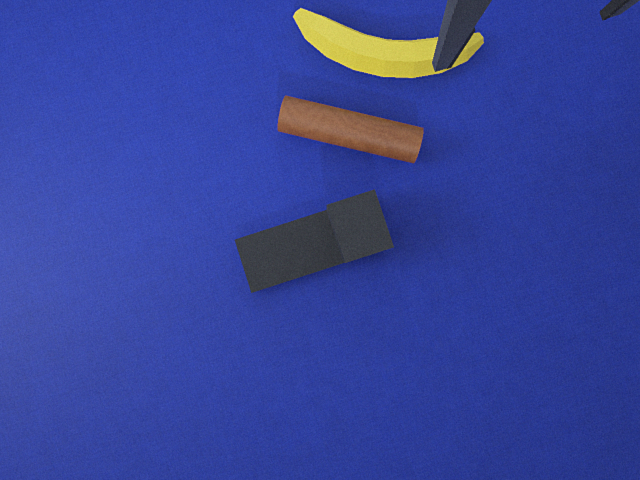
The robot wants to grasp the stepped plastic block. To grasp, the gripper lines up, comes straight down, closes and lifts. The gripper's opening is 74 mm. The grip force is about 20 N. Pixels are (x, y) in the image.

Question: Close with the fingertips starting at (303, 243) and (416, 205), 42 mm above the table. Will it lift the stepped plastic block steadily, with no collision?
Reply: No.
